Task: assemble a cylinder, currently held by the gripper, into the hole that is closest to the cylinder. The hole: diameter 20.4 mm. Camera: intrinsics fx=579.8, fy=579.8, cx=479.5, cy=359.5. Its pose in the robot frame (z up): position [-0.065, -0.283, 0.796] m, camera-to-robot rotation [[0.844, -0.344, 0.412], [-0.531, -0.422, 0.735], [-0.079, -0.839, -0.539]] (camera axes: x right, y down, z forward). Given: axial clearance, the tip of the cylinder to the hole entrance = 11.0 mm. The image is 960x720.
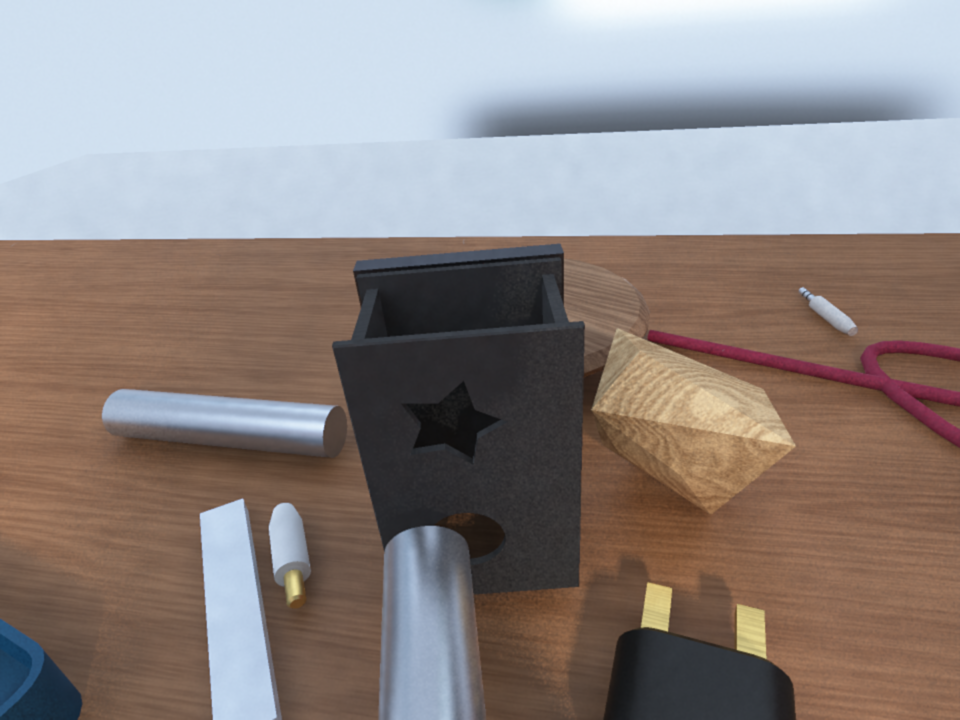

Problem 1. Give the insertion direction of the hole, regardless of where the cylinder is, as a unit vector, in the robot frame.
[0.51, 0.86, 0.00]
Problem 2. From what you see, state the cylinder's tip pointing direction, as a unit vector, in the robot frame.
[0.45, 0.89, 0.06]
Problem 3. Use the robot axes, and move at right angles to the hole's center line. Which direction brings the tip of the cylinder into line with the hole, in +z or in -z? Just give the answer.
-z
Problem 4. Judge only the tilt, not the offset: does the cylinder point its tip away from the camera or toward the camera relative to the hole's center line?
toward
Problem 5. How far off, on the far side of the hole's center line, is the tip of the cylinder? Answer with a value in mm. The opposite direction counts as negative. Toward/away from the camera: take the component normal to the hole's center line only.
-8
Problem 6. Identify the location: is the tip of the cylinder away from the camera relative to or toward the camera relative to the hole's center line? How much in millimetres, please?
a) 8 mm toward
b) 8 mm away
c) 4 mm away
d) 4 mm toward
a
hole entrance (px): (466,540)
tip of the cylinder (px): (426,553)
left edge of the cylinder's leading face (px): (384,555)
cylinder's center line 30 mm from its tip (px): (431,683)
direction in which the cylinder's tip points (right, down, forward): [-0.10, -0.58, 0.81]
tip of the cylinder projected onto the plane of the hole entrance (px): (428,517)
